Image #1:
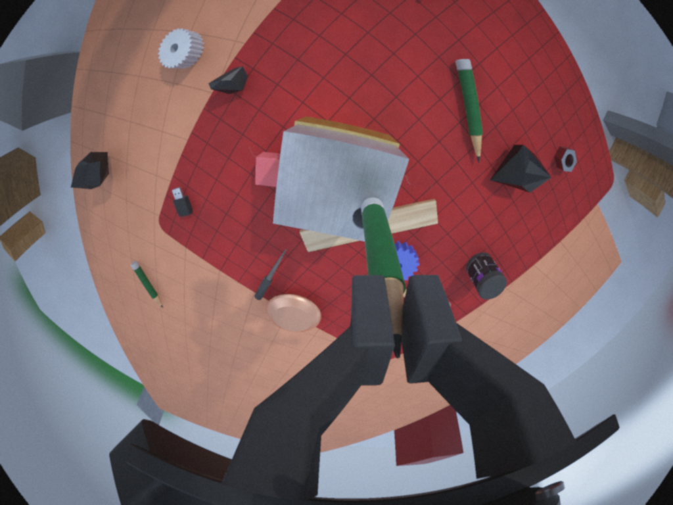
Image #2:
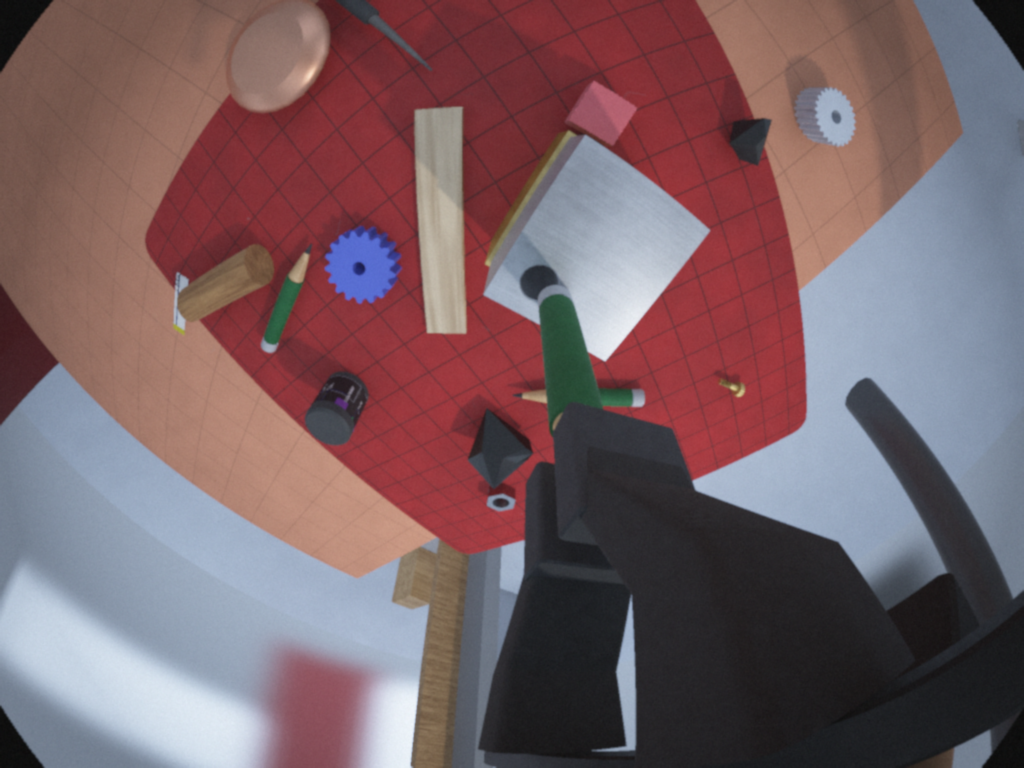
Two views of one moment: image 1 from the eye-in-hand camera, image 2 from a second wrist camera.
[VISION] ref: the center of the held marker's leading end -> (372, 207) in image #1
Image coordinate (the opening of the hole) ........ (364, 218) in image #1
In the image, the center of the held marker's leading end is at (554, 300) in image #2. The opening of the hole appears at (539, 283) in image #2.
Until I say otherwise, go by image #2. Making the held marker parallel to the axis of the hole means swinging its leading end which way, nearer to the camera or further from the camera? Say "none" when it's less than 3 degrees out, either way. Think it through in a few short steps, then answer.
Leading end at (554, 300)
50 mm back along its center line: (569, 374)
If it were straight, that would be at (569, 374)
The difference has a component of 0.0 px further from the camera
At about 2.98 px/mm, that's 0.0 / 2.98 = 0.0 mm
Its tail end leans asin(0.0 / 50) = 0° that way
Answer: none
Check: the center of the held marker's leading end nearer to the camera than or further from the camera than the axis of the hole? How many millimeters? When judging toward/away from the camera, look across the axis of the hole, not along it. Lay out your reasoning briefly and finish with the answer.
Image #2: leading end at (554, 300), hole at (539, 283)
Image #1: leading end at (372, 207), hole at (364, 218)
Let g be the gap along the axis, d the offset away from image #2's camera, and s the offset to the right in image #2
s ≈ 4.7 mm
In image #2 it looks 7.0 mm out along the axis: 0.36 g + 0.93 d - 0.04 s = 7.0
In image #1 it looks -6.2 mm out along the axis: 0.46 g - 0.3 d - 0.84 s = -6.2
Solving: g = 0.1 mm, d = 7.7 mm
Answer: 7.7 mm further
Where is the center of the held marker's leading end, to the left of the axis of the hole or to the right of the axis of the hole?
right
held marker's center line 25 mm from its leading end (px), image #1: (376, 227)
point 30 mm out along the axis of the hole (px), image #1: (367, 245)
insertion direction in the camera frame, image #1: [0.04, -0.59, 0.81]
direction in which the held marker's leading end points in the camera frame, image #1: [0.04, -0.59, 0.81]
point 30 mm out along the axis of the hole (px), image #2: (544, 318)
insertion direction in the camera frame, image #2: [0.02, -0.61, 0.80]
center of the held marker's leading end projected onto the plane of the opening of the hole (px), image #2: (554, 299)
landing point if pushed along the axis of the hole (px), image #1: (372, 207)
